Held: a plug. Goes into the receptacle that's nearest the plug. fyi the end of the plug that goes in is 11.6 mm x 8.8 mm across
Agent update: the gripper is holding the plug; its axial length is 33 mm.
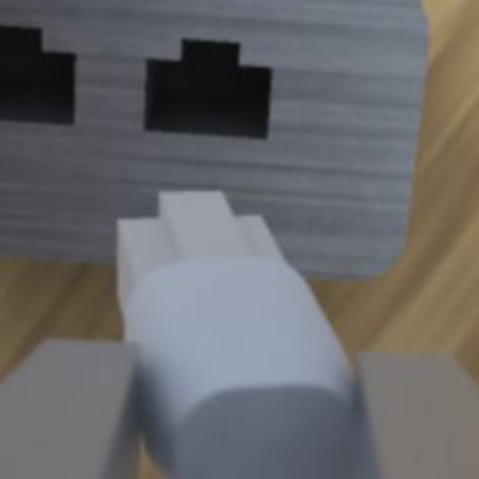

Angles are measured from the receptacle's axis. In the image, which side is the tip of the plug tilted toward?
Left
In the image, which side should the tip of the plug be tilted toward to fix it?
Right
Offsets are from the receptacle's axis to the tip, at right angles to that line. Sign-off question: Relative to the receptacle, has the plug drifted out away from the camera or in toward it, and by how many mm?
Out away from the camera, 4.9 mm
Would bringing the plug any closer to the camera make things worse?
No
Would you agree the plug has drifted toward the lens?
No
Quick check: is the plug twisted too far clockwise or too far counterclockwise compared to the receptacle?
counterclockwise
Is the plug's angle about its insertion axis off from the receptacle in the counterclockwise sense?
Yes.
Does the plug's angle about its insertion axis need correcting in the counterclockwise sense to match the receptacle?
No.
